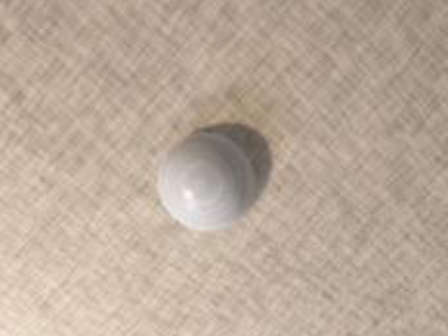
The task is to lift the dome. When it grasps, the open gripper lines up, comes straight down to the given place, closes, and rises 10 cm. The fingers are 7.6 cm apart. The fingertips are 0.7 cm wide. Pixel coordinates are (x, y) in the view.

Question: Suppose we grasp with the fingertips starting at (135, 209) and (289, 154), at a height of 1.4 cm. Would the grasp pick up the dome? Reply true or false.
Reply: false
